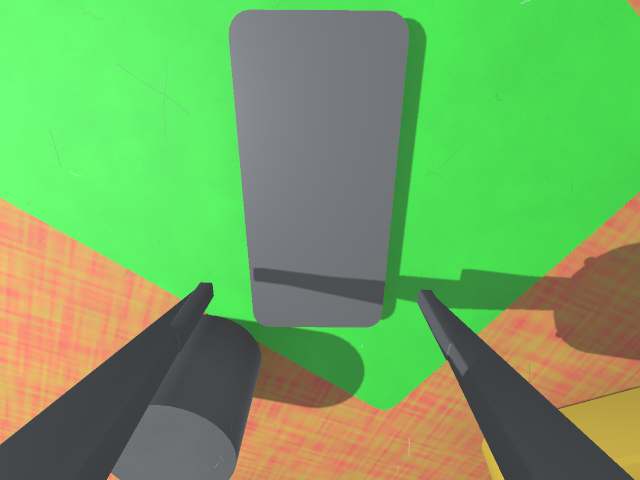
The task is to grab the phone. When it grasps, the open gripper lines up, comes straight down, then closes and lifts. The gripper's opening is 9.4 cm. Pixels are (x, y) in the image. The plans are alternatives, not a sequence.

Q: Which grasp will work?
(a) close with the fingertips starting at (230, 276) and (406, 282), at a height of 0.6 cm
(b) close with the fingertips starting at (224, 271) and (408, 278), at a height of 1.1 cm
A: (a)
